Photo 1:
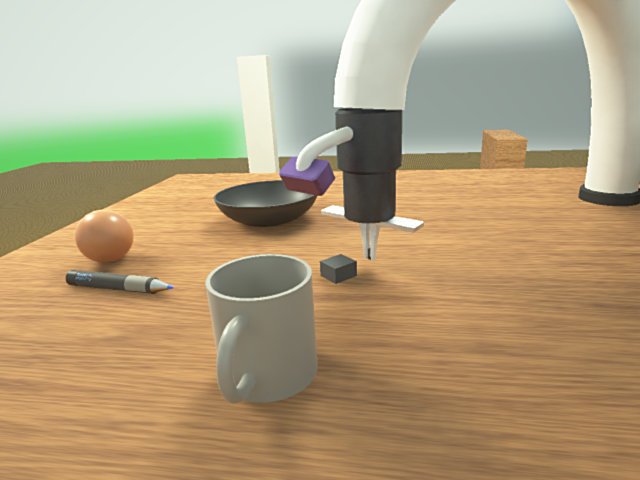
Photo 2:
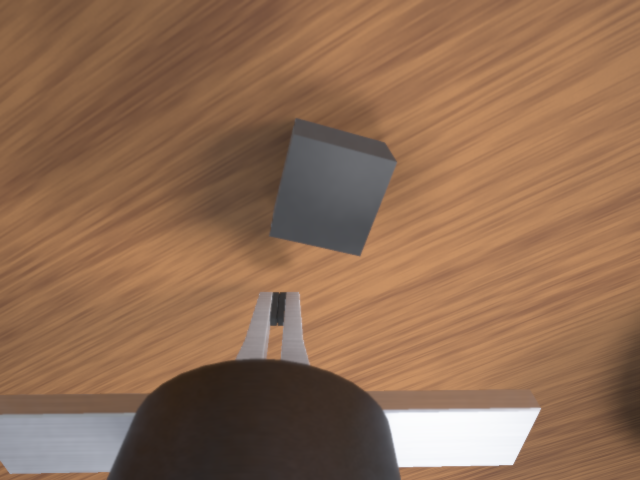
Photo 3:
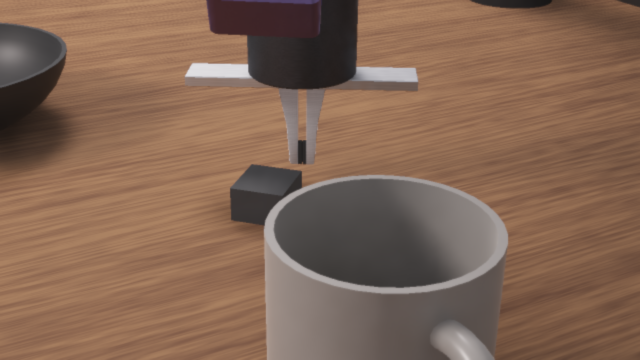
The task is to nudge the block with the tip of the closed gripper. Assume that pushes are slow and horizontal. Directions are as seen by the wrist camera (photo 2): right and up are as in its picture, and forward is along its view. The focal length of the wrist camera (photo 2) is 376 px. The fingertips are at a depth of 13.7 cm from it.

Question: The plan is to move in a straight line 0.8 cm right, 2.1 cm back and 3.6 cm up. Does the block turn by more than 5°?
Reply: Yes
